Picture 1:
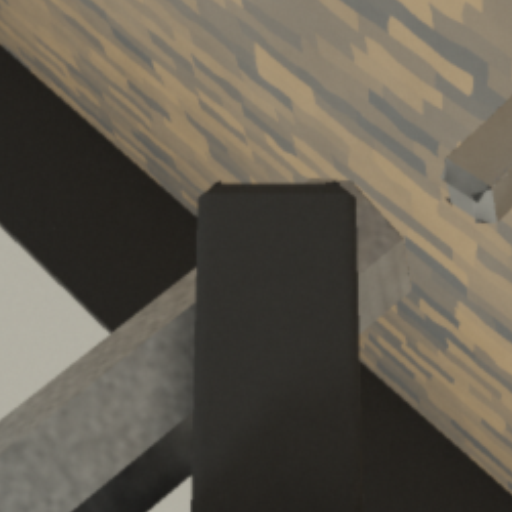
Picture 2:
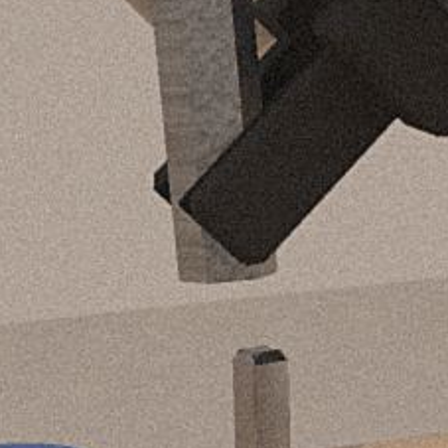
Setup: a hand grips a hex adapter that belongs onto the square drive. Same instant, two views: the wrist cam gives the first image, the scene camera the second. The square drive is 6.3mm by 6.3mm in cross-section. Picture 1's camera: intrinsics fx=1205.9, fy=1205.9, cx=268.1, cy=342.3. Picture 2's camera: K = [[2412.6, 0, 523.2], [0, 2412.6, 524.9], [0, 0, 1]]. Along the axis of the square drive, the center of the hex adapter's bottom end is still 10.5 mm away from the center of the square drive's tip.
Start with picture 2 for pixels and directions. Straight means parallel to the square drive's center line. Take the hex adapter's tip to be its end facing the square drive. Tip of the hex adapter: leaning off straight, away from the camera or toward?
Toward

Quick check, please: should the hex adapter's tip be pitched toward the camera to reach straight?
No

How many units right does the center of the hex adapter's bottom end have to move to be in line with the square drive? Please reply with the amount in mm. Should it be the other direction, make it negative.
4.3

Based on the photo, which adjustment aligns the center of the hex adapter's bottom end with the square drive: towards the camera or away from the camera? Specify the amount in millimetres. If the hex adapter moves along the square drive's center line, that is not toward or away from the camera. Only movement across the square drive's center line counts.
2.5 mm towards

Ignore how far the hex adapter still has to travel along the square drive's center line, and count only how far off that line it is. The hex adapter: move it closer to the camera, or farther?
Closer

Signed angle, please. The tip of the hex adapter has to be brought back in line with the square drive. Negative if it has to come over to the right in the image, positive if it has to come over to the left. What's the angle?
4°

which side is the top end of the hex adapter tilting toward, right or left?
left

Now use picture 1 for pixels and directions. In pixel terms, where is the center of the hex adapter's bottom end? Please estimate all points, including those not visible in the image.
[363, 232]

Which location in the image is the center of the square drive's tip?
[460, 200]

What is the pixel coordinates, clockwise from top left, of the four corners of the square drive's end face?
[438, 172], [477, 197], [482, 228], [445, 203]

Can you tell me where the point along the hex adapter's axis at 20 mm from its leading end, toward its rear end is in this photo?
[207, 357]

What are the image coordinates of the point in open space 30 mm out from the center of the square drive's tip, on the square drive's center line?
[246, 402]

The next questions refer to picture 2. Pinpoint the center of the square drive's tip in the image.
[259, 349]

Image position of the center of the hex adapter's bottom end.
[228, 277]

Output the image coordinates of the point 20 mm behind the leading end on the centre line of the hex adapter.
[215, 142]

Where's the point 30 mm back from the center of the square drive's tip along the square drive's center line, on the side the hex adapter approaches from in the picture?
[254, 149]

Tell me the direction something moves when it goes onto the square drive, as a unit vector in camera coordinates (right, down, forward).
[0.00, 0.95, 0.30]

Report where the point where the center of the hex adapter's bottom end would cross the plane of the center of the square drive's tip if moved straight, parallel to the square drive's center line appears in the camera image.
[231, 346]

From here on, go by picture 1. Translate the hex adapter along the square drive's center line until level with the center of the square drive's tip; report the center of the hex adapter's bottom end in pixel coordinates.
[437, 162]
